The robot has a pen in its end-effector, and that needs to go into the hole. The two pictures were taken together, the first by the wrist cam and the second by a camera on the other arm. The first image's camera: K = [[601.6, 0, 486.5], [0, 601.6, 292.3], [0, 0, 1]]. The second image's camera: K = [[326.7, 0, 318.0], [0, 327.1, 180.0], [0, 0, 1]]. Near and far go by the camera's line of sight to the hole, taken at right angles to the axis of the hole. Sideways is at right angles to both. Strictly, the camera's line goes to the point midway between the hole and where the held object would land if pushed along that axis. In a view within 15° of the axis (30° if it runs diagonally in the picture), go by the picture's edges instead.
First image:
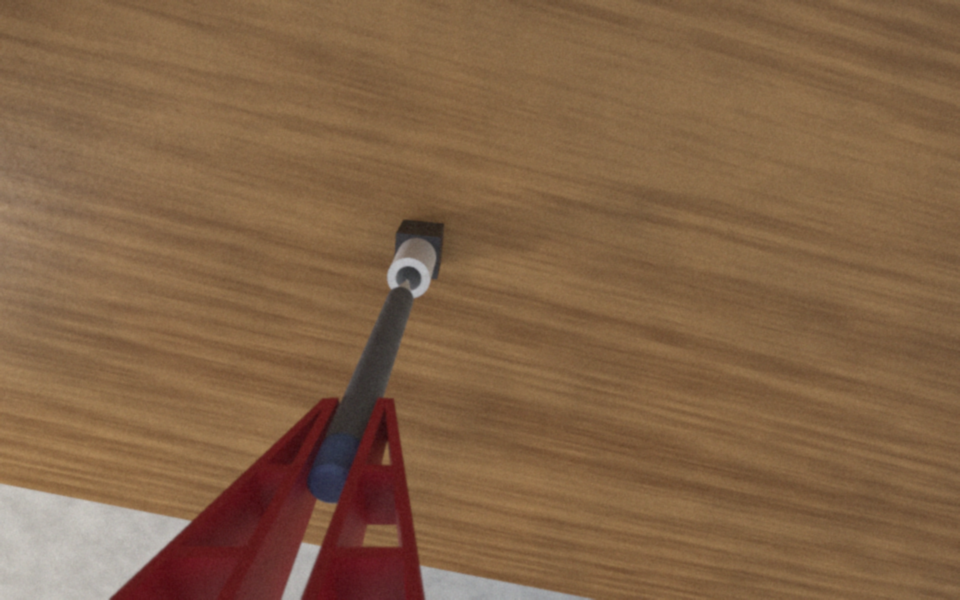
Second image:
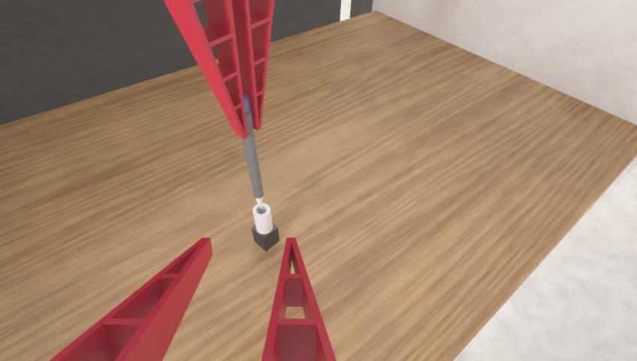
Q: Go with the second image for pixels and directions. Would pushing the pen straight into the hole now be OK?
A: Yes. It's lined up and straight, so slide it straight in.
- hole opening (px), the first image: [408, 278]
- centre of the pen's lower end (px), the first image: [407, 280]
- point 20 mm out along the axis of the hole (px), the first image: [401, 298]
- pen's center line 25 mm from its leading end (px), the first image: [397, 306]
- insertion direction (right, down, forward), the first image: [0.00, -0.35, 0.94]
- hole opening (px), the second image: [261, 209]
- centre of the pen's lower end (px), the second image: [261, 208]
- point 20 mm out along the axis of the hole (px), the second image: [258, 195]
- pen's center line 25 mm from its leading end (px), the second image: [257, 189]
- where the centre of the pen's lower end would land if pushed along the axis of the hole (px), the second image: [261, 209]
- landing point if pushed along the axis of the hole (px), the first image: [408, 278]
